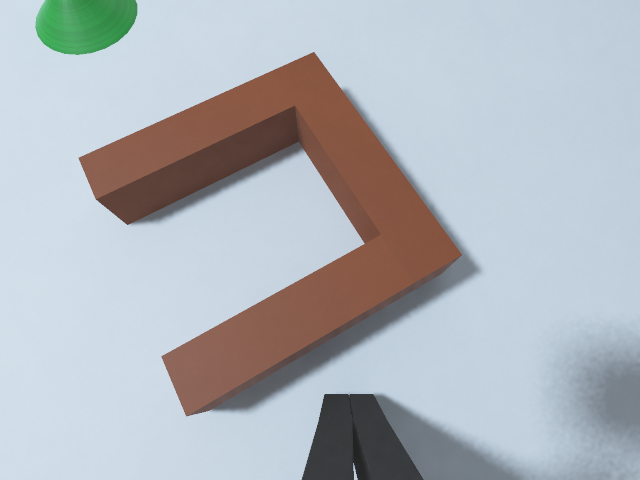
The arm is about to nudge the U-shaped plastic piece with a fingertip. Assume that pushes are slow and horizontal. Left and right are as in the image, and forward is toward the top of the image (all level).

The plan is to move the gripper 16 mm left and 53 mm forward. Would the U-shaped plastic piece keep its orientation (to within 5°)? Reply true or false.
true
